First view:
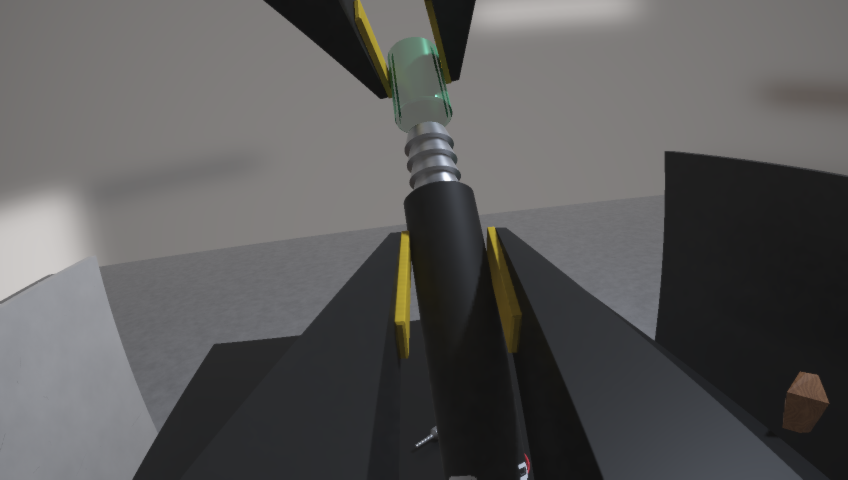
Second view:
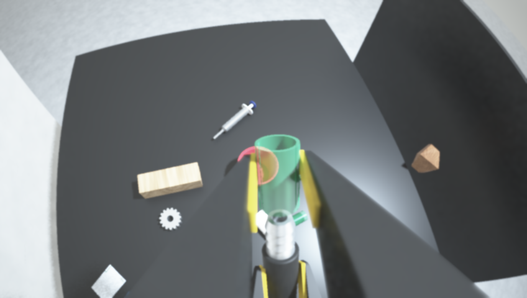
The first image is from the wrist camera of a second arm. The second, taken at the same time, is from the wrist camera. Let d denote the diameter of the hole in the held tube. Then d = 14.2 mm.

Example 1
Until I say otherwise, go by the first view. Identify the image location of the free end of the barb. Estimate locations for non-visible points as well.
[426, 133]
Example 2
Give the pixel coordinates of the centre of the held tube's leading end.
[423, 117]
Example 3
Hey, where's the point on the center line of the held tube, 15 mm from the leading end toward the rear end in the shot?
[417, 83]
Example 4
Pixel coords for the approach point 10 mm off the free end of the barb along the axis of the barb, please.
[421, 107]
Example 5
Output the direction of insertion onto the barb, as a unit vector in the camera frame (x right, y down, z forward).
[0.14, 0.92, -0.37]
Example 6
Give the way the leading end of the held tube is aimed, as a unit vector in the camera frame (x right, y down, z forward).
[0.13, 0.89, -0.43]
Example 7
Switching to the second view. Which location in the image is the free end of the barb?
[279, 217]
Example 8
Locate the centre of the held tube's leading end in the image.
[279, 205]
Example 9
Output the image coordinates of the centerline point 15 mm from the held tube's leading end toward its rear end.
[278, 174]
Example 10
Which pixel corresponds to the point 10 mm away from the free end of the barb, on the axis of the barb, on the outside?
[279, 199]
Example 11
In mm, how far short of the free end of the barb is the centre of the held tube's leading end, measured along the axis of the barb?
6 mm
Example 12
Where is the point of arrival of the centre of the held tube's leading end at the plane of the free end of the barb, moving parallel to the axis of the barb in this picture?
[279, 216]
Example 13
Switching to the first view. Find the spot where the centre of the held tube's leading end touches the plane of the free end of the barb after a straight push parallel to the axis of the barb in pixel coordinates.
[427, 134]
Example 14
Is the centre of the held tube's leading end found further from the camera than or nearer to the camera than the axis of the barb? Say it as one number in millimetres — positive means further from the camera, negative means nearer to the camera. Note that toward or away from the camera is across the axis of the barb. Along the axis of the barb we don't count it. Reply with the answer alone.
1
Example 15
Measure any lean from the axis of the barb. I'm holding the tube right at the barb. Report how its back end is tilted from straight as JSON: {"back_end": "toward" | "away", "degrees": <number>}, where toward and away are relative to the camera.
{"back_end": "away", "degrees": 4}
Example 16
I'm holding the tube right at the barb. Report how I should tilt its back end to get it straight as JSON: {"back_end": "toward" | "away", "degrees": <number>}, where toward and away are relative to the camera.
{"back_end": "toward", "degrees": 4}
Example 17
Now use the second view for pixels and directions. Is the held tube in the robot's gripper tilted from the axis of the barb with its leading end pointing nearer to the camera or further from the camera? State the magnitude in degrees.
4° nearer
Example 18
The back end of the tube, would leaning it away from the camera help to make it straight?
No
